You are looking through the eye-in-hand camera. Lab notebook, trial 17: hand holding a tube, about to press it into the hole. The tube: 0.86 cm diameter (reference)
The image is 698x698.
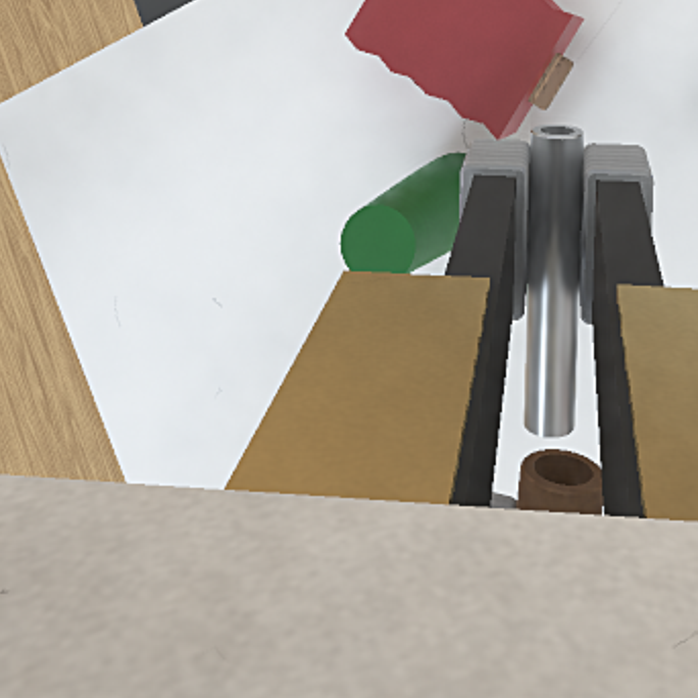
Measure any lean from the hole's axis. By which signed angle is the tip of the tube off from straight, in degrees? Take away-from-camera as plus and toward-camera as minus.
+5°

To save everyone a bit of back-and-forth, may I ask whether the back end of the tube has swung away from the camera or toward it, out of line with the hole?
Toward

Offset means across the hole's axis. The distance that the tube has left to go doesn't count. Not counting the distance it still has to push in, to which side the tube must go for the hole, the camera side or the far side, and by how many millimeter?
To the far side, 3.3 mm.

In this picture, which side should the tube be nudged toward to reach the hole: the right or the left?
It should be nudged toward the right.

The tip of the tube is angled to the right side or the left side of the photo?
It is angled to the right side.

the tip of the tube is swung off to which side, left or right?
right

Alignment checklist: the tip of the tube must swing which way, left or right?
left
